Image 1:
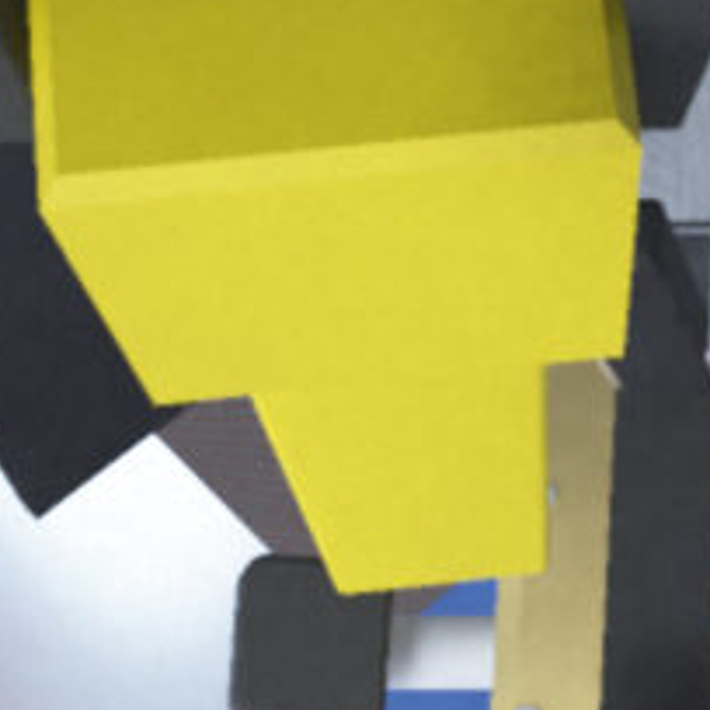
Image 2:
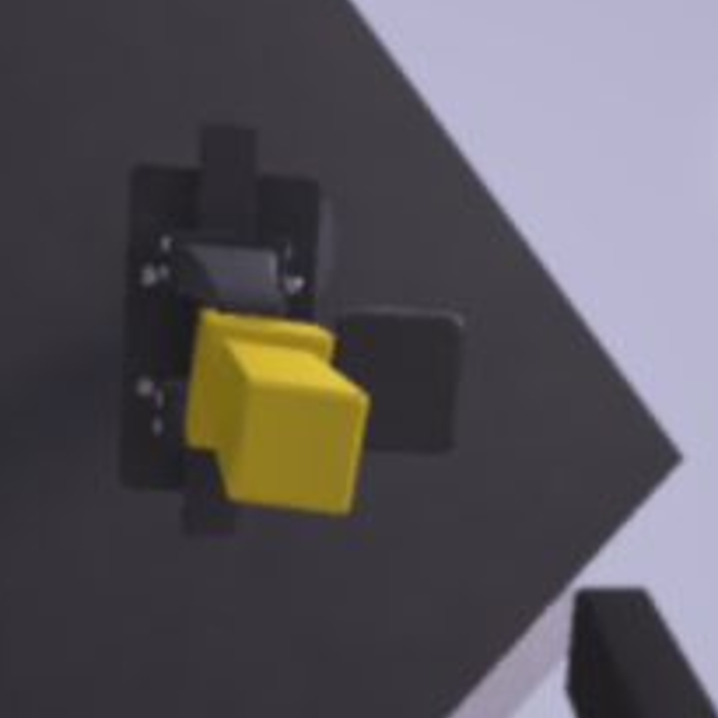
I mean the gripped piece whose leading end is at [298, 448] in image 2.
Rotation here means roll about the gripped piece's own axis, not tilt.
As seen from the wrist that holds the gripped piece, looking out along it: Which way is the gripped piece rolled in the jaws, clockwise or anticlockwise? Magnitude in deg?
5° anticlockwise

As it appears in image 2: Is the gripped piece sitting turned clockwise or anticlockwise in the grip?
Clockwise
